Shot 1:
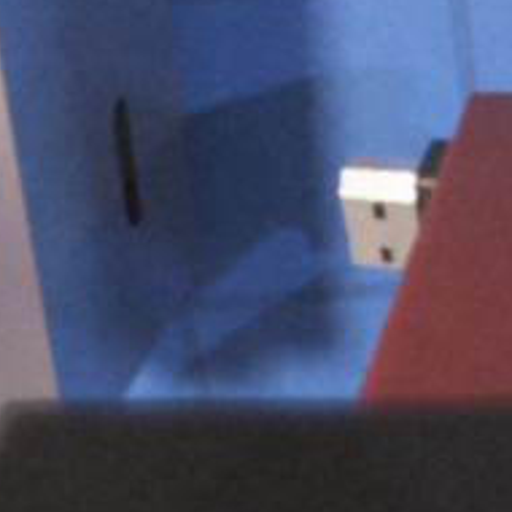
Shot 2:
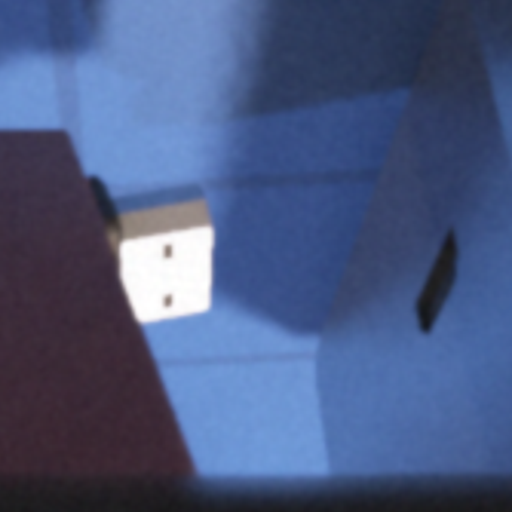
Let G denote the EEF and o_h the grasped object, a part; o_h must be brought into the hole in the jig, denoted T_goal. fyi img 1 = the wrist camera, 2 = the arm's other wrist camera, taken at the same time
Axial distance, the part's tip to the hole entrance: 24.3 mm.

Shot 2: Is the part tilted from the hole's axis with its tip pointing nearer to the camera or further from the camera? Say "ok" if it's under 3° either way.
further
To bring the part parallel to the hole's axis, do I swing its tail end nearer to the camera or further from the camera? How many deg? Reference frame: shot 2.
further, 7°
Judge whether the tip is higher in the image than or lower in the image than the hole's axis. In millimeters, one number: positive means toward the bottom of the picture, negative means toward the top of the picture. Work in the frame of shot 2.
-3
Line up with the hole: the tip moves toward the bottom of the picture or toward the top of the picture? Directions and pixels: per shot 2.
down
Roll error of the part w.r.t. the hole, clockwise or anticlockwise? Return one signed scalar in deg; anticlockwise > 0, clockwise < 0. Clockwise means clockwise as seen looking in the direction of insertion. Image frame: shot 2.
17
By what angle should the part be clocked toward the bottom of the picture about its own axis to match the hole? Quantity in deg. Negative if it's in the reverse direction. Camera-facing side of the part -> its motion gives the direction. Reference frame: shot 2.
17
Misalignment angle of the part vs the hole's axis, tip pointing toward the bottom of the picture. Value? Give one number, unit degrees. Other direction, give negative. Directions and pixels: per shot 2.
-10
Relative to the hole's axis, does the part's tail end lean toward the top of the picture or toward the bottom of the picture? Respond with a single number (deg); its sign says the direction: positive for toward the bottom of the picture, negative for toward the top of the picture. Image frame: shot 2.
10
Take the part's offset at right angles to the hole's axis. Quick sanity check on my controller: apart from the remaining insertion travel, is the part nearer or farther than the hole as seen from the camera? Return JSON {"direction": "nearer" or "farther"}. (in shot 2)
{"direction": "nearer"}
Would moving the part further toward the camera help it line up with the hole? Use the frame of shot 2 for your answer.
No
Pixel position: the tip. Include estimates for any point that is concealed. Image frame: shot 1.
[351, 217]
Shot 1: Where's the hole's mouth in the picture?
[126, 164]
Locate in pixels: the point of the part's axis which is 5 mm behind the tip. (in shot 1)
[395, 221]
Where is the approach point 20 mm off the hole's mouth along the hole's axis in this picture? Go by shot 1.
[309, 164]
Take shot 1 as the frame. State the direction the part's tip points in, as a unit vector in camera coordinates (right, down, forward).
[-0.98, -0.08, 0.19]
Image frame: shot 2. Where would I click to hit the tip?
[203, 254]
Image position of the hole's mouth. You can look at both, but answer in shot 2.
[437, 287]
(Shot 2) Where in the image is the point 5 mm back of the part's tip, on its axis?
[153, 263]
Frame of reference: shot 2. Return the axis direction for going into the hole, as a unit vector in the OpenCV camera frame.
[1.00, 0.00, 0.00]
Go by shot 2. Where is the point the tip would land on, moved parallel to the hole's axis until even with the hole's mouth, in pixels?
[454, 253]
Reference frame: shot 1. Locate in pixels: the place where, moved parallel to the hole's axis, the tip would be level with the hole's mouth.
[133, 218]
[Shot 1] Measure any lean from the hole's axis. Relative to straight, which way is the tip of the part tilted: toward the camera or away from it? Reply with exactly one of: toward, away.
away
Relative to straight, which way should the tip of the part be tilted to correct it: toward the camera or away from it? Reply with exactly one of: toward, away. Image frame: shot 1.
toward
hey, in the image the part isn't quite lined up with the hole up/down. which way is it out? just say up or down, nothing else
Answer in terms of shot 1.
down
